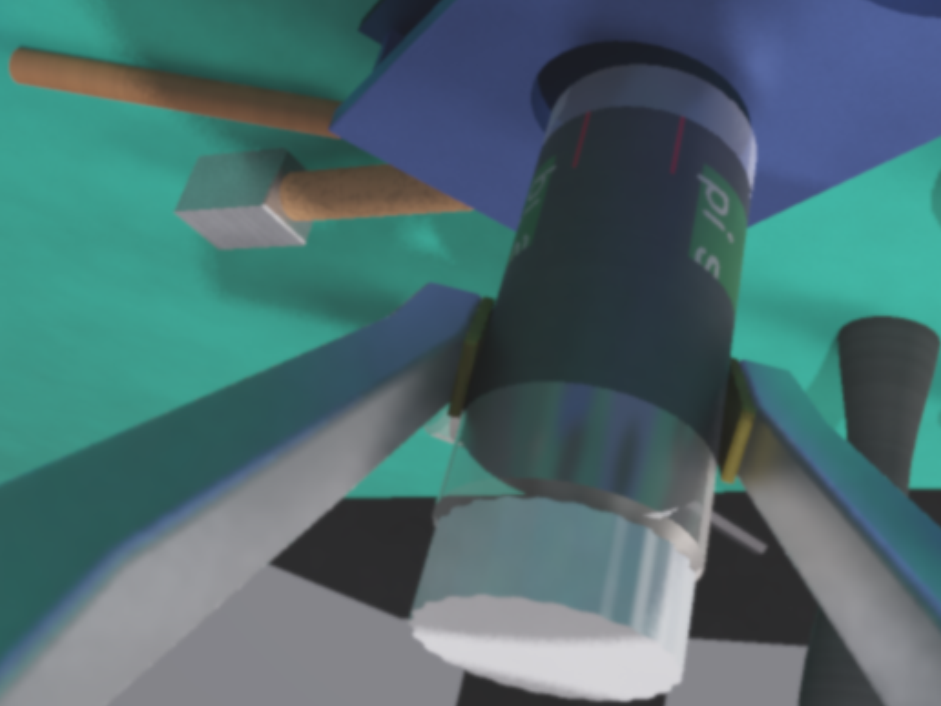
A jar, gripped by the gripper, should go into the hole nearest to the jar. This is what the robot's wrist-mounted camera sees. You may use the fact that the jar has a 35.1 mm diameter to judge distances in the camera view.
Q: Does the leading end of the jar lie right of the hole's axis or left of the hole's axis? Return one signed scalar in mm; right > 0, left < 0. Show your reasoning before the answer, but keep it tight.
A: Leading end at [652, 138], hole at [639, 118]
Gap along the axis ≈ 4.0 mm
Pushed straight in, it lands at [656, 120]
Its miss has a component of 17.0 px right
Scale that way ≈ 5.86 px/mm
Offset = 17.0 / 5.86 = 2.9 mm
Answer: 2.9
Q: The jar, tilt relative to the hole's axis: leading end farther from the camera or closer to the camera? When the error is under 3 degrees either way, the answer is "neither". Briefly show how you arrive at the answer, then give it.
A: Leading end at [652, 138]
50 mm back along its center line: [600, 385]
If it were straight, that would be at [596, 409]
The difference has a component of 20.4 px closer to the camera
At about 2.64 px/mm, that's 20.4 / 2.64 = 7.7 mm
Its back end leans asin(7.7 / 50) = 9° that way, so its leading end points farther from the camera
Answer: farther
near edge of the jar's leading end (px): [668, 69]
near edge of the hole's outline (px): [654, 44]
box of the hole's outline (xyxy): [531, 40, 750, 184]
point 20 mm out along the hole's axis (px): [618, 216]
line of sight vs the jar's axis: 45 degrees
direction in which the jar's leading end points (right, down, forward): [0.17, -0.79, 0.59]
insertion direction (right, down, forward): [0.18, -0.87, 0.45]
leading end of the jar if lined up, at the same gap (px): [635, 137]
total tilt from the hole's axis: 9 degrees
